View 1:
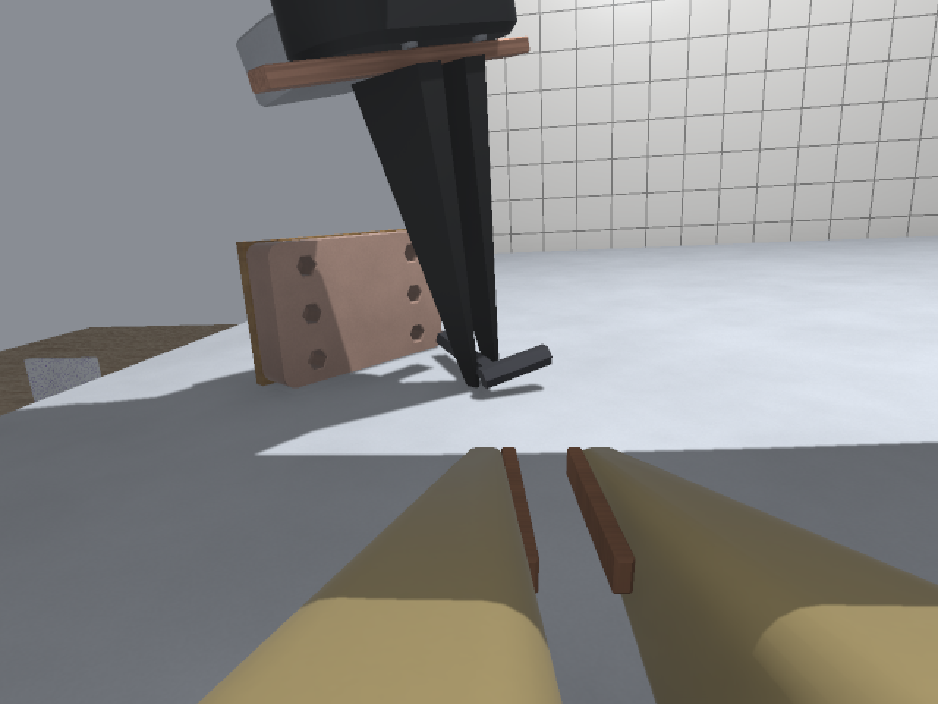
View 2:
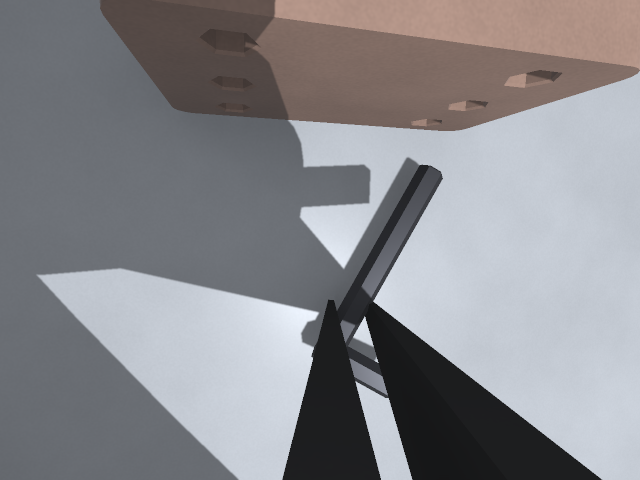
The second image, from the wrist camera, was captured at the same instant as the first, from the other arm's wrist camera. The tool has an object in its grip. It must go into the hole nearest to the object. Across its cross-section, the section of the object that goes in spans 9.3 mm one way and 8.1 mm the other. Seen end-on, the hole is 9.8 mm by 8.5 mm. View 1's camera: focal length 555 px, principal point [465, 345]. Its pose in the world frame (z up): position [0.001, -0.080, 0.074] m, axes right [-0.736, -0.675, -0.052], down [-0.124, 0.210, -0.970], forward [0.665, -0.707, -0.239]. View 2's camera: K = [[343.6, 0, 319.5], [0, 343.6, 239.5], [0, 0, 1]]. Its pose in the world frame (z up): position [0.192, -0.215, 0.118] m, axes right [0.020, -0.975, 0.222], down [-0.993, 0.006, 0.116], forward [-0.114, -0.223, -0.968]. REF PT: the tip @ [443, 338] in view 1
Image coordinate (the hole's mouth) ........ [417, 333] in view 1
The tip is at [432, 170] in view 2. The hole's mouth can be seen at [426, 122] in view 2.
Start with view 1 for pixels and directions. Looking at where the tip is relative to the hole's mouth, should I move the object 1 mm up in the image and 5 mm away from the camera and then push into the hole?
No. That move goes the wrong way. Tilt the object's tail end 8.9 deg up in the image and 27.9 deg away from the camera, pivoting on its tip. Roll it 12.7 deg clockwise, as seen from its tail end. Shift the object 1 mm up in the image and 5 mm toward the camera. Then push it straight in.
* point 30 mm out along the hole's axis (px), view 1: [458, 339]
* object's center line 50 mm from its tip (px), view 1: [475, 361]
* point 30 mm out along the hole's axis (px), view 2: [421, 213]
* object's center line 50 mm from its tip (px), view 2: [360, 296]
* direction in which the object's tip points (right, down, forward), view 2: [0.49, -0.87, 0.01]
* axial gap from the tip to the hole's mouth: 15 mm
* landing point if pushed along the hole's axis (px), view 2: [434, 124]
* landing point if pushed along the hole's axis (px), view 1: [423, 335]
